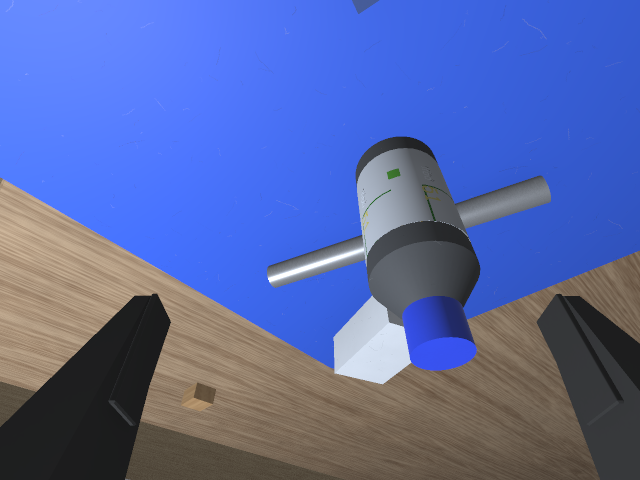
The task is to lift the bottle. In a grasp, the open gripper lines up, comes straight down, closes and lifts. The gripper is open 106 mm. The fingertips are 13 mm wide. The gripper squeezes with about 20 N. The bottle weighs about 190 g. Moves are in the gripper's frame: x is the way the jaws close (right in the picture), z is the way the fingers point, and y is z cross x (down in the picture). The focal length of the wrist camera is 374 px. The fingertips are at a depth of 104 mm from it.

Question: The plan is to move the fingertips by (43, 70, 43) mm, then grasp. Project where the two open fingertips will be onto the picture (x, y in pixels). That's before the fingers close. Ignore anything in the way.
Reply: (319, 320) and (533, 320)

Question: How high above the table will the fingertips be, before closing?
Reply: 115 mm

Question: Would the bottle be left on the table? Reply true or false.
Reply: false
